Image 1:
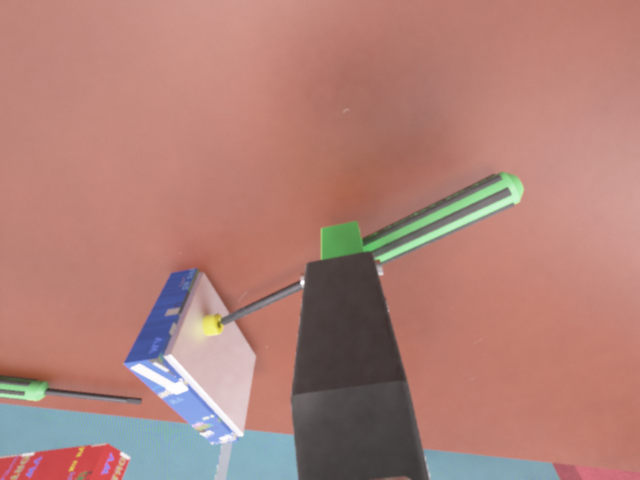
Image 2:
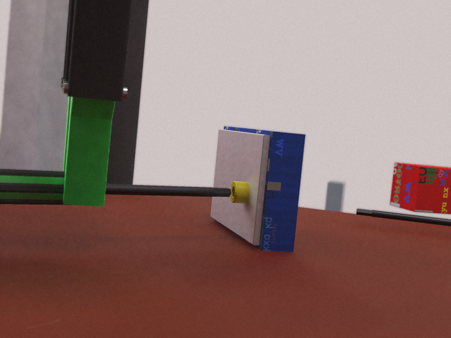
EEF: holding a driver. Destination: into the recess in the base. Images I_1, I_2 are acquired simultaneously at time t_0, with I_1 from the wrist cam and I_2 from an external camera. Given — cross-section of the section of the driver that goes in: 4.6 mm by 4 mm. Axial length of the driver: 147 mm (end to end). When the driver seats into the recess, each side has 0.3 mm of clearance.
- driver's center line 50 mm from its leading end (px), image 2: [135, 189]
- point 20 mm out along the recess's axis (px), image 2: [192, 189]
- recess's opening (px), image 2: [233, 191]

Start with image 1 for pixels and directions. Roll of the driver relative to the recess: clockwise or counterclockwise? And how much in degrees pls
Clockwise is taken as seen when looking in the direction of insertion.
Hard to tell from this view: probably between 28° clockwise and 12° counterclockwise. A closer look or another angle would help.
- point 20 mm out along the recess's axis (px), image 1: [255, 317]
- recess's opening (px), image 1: [219, 323]

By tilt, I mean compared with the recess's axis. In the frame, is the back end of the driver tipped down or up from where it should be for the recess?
up

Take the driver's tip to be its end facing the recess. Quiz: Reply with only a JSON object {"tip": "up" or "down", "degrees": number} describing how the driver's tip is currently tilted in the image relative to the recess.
{"tip": "down", "degrees": 13}
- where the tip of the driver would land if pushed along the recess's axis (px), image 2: [233, 192]

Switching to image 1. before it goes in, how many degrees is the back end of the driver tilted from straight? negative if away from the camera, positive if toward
+15°

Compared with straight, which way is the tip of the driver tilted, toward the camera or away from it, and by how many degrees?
Away from the camera, 15°
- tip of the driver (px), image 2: [229, 192]

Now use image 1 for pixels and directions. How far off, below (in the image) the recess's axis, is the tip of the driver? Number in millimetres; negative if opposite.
-0.6

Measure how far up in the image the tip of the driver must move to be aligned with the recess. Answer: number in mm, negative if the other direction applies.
-0.6
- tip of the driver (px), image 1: [222, 321]
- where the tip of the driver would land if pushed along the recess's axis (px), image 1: [218, 322]
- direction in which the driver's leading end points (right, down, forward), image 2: [0.82, 0.04, 0.57]
